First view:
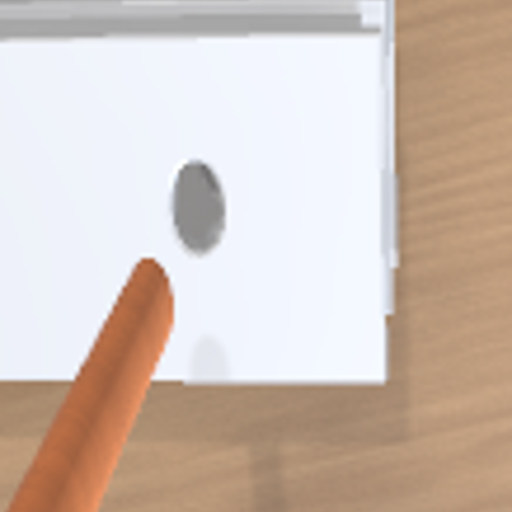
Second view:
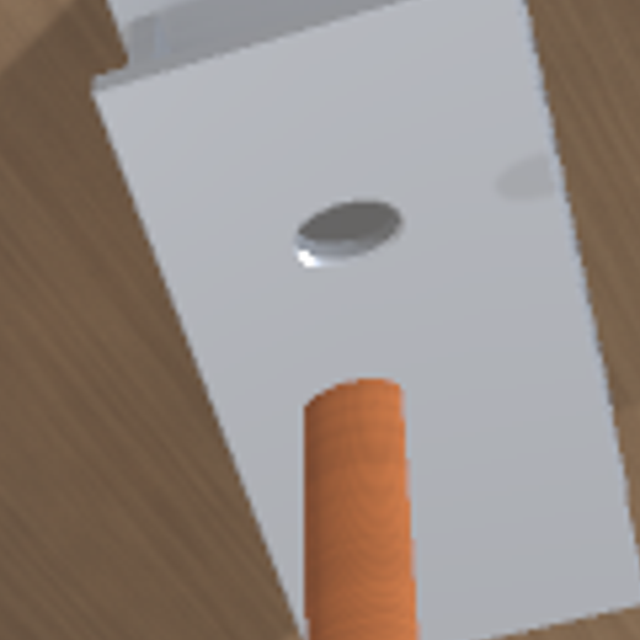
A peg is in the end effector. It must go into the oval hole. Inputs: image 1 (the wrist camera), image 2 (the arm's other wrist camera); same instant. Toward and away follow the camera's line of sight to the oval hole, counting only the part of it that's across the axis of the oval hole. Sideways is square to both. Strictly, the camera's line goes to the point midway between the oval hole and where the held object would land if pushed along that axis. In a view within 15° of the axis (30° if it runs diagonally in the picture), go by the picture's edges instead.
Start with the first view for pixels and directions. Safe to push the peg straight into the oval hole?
Yes. It's lined up and straight, so guide it straight in.

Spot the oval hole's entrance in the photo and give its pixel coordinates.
[196, 208]

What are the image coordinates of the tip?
[151, 303]

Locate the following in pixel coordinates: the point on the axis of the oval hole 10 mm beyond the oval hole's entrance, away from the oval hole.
[183, 234]

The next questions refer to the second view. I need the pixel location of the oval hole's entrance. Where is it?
[347, 233]

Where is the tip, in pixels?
[352, 402]

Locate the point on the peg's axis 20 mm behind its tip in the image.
[357, 526]

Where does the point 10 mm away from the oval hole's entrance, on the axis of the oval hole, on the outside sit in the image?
[349, 282]

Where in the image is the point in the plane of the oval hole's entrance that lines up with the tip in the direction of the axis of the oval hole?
[346, 232]

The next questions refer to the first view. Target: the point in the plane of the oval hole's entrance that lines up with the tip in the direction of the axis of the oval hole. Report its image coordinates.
[197, 206]
